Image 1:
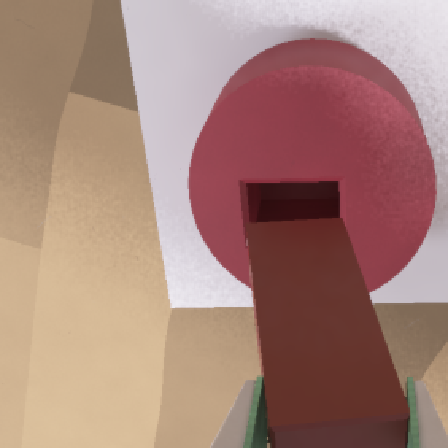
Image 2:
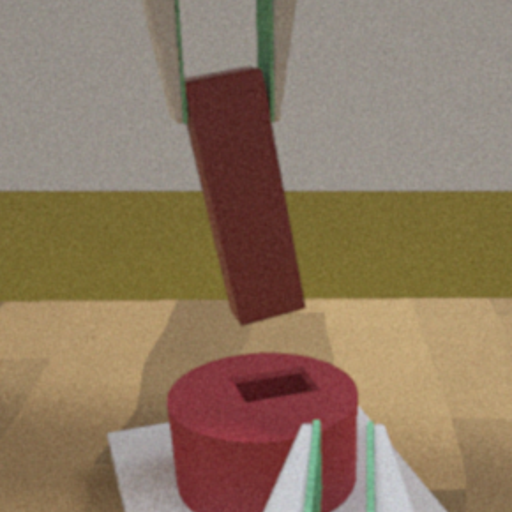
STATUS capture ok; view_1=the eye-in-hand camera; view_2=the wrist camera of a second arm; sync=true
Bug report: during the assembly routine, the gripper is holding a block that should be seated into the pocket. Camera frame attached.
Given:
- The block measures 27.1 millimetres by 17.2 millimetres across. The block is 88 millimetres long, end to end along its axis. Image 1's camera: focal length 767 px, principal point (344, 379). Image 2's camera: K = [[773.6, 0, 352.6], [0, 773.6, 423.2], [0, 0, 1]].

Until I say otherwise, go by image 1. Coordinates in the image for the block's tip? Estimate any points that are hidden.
(295, 246)
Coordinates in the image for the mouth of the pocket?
(294, 214)
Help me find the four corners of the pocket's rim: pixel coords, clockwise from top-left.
(245, 185), (339, 183), (340, 241), (251, 243)
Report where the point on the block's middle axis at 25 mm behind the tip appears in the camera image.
(304, 291)
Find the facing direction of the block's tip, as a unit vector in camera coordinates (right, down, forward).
[-0.15, -0.60, 0.79]
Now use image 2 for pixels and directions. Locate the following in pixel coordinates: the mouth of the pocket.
(273, 384)
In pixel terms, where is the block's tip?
(268, 311)
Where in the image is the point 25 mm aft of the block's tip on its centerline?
(255, 251)
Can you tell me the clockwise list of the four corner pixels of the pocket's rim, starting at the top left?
(233, 379), (299, 369), (314, 388), (246, 400)
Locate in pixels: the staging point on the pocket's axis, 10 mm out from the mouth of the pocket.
(273, 363)
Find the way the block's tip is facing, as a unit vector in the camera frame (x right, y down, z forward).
[0.14, 0.86, 0.50]
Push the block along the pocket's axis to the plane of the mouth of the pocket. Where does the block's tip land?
(271, 389)
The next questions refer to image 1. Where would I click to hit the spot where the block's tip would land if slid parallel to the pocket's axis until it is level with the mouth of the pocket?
(300, 201)
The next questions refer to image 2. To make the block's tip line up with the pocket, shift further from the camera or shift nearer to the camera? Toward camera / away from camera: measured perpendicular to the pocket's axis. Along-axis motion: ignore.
Further
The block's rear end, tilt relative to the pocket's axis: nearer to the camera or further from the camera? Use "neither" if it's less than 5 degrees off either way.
neither
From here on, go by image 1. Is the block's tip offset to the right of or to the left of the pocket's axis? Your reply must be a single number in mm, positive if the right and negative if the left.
1.4
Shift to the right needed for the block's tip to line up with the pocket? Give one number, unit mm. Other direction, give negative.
-1.4
